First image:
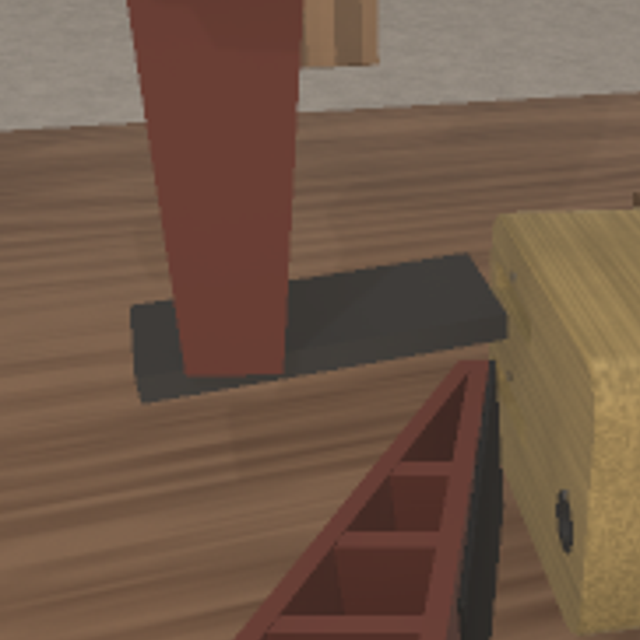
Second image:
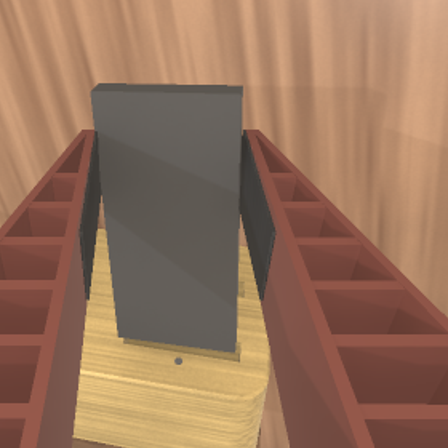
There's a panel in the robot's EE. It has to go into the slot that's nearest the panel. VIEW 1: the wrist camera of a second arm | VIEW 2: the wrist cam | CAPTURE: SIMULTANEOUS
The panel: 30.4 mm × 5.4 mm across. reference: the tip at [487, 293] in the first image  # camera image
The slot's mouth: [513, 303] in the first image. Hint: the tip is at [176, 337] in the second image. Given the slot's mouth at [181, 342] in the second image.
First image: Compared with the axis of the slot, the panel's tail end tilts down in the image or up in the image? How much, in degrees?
7° down

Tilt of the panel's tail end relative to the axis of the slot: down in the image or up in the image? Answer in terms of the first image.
down

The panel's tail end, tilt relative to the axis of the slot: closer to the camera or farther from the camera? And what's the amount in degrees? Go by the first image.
1° closer

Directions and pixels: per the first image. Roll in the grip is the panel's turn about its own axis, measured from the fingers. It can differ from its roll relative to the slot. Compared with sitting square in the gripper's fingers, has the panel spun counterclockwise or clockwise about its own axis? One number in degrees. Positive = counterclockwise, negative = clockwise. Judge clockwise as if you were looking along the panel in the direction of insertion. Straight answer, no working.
-13

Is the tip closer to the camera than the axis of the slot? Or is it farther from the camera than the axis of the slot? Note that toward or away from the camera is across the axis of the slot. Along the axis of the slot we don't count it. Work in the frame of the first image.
closer

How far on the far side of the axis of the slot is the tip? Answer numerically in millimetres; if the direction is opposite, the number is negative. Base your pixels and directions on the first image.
-2.1

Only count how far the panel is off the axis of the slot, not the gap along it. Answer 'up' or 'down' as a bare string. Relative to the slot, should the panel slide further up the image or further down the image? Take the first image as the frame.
down
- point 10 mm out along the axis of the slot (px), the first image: [464, 306]
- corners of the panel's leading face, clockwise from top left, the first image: [467, 252], [507, 313], [509, 338], [469, 275]
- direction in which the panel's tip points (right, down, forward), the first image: [0.94, -0.19, 0.26]
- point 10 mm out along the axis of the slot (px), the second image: [182, 317]
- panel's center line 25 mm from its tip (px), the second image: [173, 260]
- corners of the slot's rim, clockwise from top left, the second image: [127, 324], [241, 342], [239, 362], [122, 343]
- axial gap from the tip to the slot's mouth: 5.5 mm
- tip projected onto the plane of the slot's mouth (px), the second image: [176, 351]
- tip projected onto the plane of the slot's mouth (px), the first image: [514, 292]
